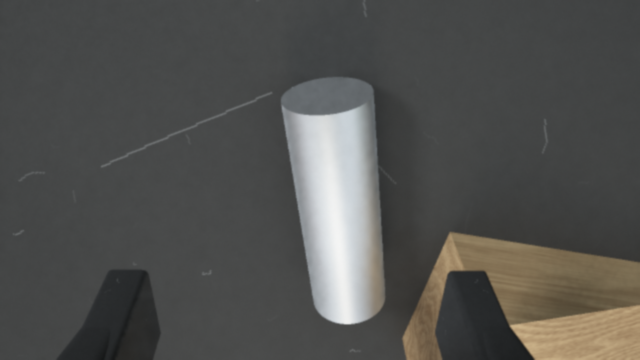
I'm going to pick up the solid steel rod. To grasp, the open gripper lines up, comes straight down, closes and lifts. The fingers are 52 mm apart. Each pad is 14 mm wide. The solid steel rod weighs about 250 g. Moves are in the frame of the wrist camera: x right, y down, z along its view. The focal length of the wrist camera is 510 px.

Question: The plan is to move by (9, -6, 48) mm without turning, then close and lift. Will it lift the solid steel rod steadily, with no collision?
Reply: No

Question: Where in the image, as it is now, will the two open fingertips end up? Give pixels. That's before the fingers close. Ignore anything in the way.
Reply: (243, 237) and (431, 238)
